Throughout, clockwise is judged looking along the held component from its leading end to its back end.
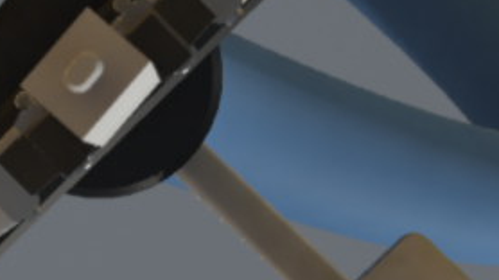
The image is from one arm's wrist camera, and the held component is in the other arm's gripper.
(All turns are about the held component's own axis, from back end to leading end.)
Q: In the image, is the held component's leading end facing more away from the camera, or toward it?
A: Toward
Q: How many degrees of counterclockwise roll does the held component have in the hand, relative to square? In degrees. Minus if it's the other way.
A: 5
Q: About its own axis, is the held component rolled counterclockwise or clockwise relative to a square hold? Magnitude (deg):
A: Counterclockwise, 5°
